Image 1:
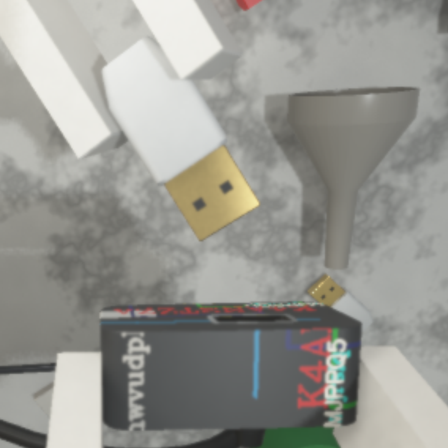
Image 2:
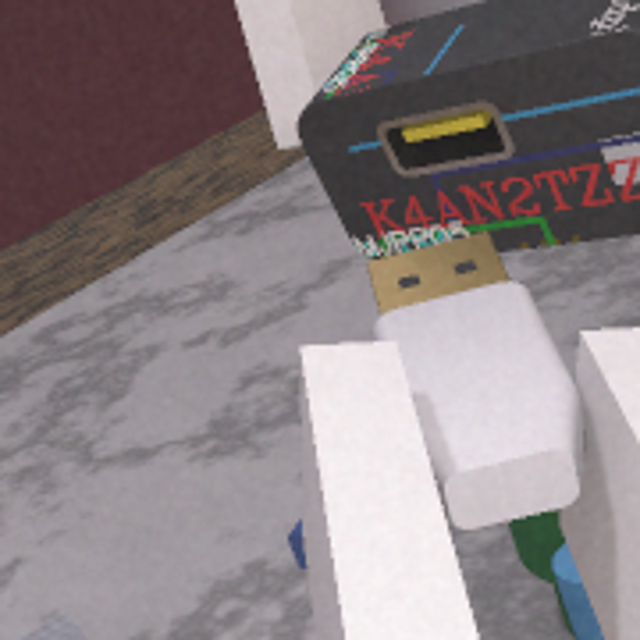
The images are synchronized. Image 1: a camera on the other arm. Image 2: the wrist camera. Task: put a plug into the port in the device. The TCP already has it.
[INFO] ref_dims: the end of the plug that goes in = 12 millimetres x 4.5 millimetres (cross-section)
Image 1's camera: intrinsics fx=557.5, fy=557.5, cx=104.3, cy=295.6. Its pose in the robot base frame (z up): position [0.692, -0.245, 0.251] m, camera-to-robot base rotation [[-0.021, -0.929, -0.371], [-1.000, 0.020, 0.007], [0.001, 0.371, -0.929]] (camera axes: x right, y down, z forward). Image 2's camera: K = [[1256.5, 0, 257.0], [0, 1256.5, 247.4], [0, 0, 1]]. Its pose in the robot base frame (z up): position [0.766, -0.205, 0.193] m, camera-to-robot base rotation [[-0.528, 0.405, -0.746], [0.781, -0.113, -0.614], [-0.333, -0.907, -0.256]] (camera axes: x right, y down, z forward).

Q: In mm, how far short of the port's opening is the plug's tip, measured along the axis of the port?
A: 16.3 mm

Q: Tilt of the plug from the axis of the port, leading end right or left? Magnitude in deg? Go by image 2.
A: 23 degrees left

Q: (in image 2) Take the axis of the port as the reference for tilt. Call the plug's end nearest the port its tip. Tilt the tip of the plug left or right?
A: Right

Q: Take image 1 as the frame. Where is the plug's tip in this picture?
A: x=229, y=222

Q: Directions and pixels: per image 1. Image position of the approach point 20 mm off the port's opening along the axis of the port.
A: x=254, y=200

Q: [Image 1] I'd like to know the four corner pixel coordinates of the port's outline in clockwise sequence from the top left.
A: x=211, y=316, x=283, y=314, x=293, y=321, x=217, y=322

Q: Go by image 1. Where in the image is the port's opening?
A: x=251, y=318

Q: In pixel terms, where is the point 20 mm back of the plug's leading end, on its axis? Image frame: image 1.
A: x=169, y=124

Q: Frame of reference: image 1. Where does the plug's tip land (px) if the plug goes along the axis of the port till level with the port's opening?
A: x=228, y=313

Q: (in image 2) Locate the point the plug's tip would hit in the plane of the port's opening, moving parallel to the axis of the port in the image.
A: x=485, y=173

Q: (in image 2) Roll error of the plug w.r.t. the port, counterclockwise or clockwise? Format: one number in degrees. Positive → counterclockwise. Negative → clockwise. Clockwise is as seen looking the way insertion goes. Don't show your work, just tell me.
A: -12

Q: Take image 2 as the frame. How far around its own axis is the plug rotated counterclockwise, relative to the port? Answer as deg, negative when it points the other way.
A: -12

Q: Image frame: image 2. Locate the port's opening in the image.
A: x=443, y=140

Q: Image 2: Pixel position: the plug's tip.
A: x=430, y=264

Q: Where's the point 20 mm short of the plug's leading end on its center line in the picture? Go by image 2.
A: x=473, y=383

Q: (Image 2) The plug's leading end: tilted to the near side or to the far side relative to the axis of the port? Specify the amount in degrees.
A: 23 degrees to the far side

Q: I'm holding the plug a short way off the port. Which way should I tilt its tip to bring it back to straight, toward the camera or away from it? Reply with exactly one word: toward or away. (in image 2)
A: toward

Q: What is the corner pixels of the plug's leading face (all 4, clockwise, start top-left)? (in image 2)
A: x=365, y=261, x=487, y=229, x=495, y=268, x=375, y=299

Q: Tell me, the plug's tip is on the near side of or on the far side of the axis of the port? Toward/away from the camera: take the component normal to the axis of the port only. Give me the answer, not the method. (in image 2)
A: Far side

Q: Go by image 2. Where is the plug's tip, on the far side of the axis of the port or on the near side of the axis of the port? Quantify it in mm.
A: 0.9 mm to the far side

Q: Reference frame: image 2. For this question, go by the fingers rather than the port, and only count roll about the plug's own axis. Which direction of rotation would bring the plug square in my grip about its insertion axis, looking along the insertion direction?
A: Clockwise

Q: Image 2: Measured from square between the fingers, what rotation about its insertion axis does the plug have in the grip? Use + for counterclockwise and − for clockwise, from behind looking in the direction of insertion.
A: 13°

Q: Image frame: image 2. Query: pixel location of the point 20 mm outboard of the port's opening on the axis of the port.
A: x=370, y=251

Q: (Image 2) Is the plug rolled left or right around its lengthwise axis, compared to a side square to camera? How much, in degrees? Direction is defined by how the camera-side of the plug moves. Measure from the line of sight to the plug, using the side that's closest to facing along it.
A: 6 degrees right

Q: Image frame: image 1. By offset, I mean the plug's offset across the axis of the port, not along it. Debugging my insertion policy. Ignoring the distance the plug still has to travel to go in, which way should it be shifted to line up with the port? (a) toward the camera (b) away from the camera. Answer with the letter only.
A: a
